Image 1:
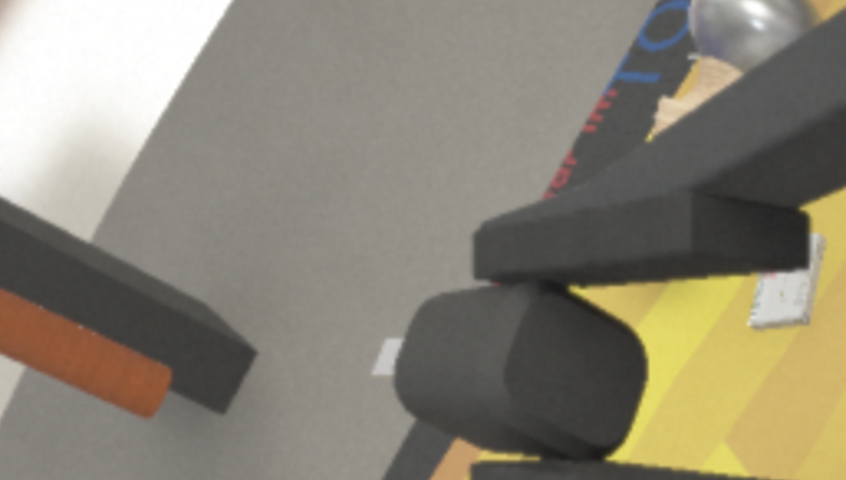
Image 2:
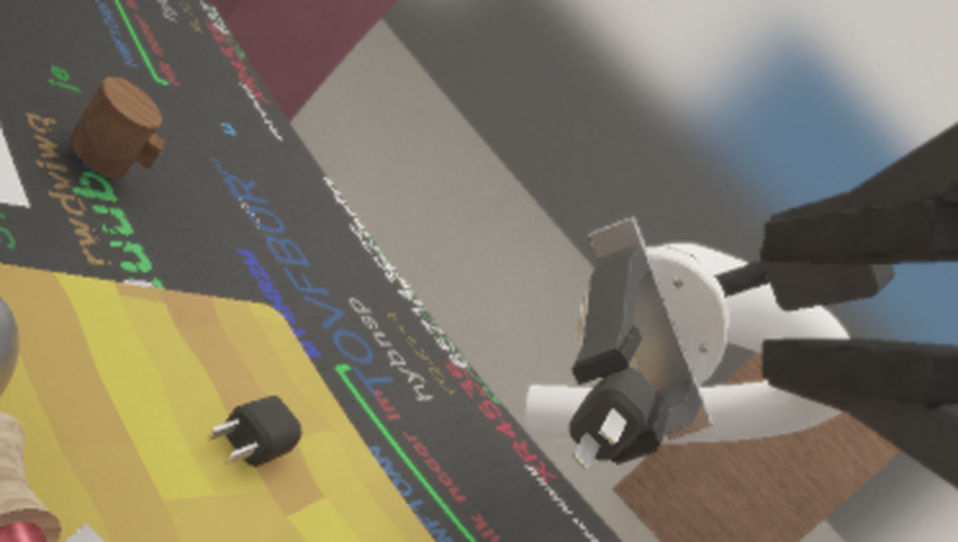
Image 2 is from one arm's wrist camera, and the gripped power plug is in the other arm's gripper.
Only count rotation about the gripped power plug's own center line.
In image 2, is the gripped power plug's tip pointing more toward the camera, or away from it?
Toward

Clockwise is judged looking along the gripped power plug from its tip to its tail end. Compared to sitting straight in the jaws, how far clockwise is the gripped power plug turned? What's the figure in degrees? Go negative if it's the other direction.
-23.7

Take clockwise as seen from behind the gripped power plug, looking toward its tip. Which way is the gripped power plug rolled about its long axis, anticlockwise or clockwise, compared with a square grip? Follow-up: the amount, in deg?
23.7° clockwise
